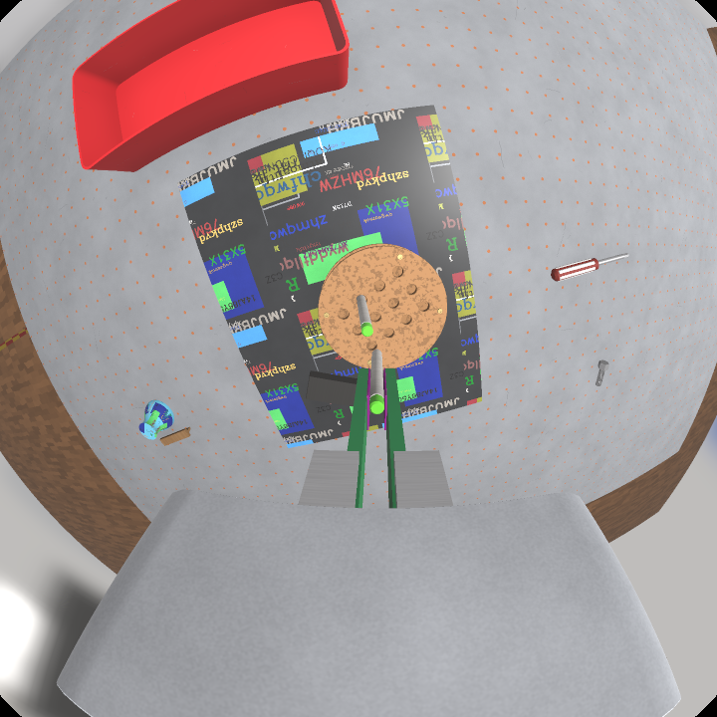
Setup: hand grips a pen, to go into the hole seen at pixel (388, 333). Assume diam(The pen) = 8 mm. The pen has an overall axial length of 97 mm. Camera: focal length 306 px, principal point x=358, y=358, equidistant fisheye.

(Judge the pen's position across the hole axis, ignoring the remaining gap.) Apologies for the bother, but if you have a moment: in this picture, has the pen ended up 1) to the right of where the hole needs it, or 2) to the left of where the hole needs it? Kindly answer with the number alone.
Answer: 2
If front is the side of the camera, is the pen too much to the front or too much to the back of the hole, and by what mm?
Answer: Too much to the front, 8.1 mm.
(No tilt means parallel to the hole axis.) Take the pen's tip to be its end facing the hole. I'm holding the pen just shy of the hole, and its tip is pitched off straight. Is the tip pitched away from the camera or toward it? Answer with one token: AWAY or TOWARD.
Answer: AWAY
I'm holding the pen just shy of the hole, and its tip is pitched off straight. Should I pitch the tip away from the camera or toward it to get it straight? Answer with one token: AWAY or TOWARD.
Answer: TOWARD
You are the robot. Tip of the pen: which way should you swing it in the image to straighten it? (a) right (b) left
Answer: b
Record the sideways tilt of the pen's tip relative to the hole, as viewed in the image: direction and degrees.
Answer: Right, 4°
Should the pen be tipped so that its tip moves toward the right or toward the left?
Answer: Its tip should move toward the left.
